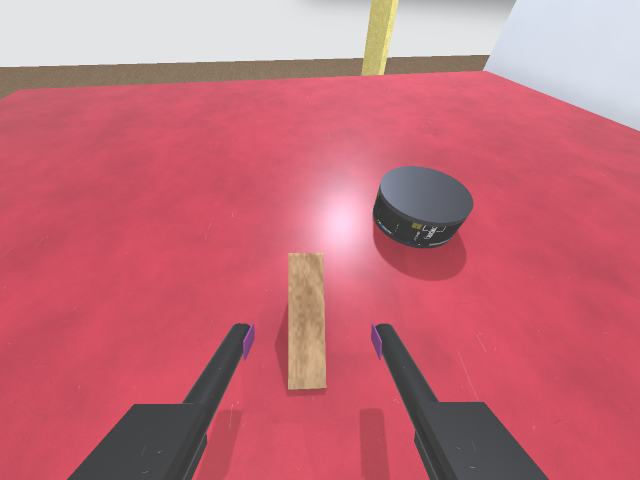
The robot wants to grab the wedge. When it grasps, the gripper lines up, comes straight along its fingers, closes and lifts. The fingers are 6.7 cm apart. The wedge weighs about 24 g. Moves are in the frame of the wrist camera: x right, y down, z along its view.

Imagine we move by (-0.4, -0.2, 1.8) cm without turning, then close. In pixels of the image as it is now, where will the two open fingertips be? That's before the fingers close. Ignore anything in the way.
(257, 316) and (359, 316)

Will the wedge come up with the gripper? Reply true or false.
true

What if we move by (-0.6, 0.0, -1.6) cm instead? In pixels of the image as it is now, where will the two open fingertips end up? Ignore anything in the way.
(232, 344) and (366, 344)

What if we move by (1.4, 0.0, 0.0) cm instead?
(278, 330) and (395, 331)

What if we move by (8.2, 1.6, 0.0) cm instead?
(398, 359) and (513, 359)

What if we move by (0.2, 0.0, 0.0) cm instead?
(257, 330) and (374, 331)

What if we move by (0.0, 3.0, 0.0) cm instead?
(254, 383) and (371, 383)
